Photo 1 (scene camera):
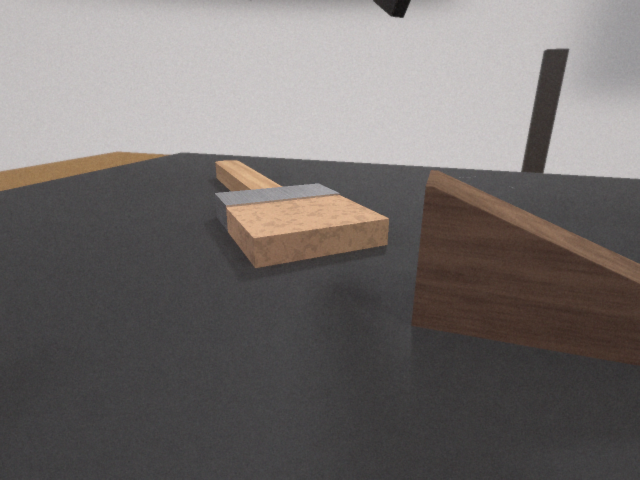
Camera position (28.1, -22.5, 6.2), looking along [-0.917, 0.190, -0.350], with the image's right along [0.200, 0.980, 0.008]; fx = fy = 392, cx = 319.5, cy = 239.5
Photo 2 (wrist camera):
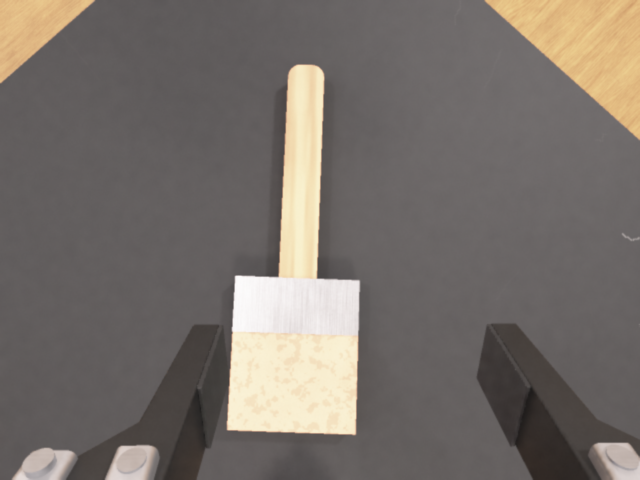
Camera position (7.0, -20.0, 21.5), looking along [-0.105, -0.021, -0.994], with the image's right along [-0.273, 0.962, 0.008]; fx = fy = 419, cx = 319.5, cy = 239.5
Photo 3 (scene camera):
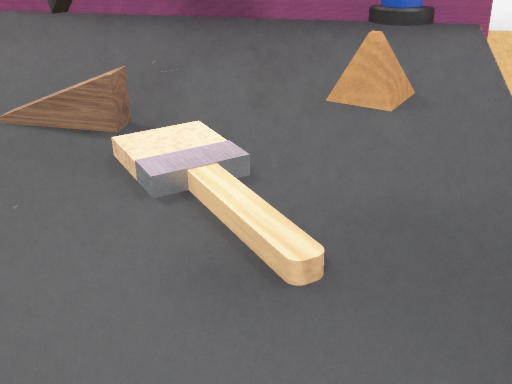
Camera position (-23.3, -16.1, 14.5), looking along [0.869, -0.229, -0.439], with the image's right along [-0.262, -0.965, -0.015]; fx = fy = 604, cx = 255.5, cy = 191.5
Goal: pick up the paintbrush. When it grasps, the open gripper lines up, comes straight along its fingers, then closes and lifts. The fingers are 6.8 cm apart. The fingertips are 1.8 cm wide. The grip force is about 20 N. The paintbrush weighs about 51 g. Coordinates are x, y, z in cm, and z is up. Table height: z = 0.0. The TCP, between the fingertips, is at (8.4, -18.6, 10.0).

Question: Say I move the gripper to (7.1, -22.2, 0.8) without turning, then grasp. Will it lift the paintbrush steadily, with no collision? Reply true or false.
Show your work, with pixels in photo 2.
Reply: Open fingertips: (203, 276) and (342, 276)
Their height above the table: 0.8 cm
Way in: a finger hits the paintbrush at (346, 303).
Answer: false
